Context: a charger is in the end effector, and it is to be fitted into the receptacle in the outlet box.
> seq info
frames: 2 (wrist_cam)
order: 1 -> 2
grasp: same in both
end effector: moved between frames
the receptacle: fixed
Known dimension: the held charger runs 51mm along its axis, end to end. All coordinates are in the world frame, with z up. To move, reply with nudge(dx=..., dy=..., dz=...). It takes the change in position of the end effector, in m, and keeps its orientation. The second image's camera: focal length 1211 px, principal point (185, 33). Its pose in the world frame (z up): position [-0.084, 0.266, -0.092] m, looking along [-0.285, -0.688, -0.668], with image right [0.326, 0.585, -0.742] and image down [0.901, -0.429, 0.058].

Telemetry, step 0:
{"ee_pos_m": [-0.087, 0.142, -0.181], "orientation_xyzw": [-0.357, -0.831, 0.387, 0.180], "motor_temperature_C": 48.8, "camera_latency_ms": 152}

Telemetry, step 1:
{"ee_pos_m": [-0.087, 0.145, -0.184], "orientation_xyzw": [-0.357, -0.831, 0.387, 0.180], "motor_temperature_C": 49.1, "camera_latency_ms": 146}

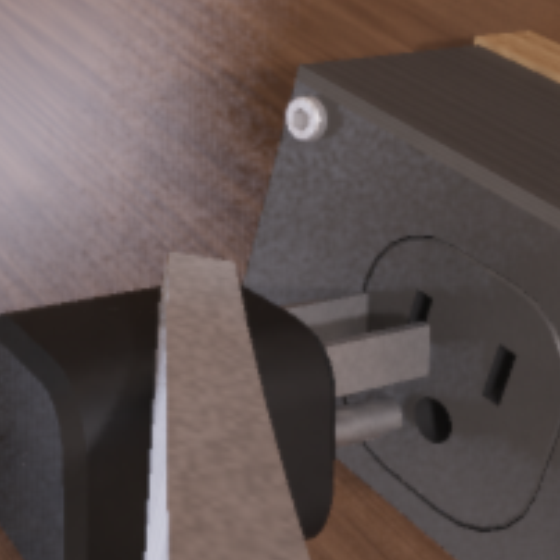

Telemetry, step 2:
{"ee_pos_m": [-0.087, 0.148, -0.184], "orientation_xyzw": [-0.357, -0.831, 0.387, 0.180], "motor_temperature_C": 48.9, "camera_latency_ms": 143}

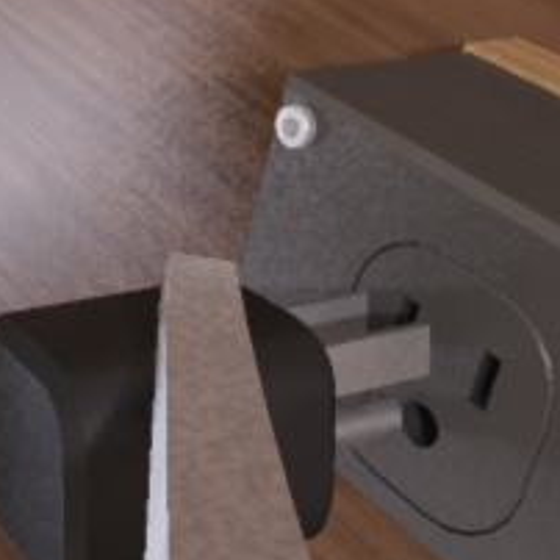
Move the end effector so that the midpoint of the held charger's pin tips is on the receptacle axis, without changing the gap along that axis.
nudge(dx=0.003, dy=0.003, dz=0.000)
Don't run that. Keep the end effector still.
nudge(dx=0.000, dy=0.000, dz=0.000)
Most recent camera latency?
143 ms
